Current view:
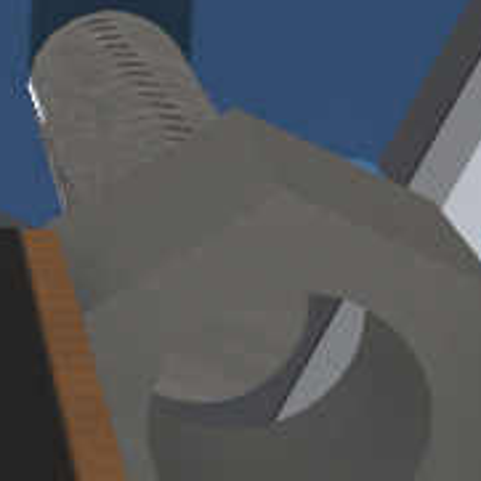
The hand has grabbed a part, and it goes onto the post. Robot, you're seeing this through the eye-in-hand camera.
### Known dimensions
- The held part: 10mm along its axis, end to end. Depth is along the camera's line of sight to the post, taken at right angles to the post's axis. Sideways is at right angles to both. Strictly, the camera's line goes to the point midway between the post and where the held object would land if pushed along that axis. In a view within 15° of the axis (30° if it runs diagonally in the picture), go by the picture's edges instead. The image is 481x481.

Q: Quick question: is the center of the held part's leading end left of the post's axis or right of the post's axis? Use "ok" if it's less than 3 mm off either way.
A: ok

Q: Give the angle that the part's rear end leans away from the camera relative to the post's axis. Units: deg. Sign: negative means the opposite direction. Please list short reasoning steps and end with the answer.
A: If it were straight, the part would be seen about 30° from end-on
It's seen about 30° from end-on
Its rear end leans 30 - 30 = 0°
Final answer: 0

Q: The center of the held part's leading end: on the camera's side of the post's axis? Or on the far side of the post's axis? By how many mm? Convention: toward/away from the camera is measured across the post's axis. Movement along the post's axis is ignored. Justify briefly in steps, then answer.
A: Leading end at (238, 314), post at (204, 309)
Gap along the axis ≈ 7.0 mm
Pushed straight on, it lands at (209, 252)
Its miss has a component of 51.2 px towards the camera
Scale that way ≈ 17.0 px/mm
Offset = 51.2 / 17.0 = 3.0 mm
Final answer: camera's side, 3.0 mm

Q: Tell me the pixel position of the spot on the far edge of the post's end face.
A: (243, 397)

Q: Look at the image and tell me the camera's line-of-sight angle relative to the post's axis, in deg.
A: 29 degrees

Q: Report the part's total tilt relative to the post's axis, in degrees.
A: 0 degrees
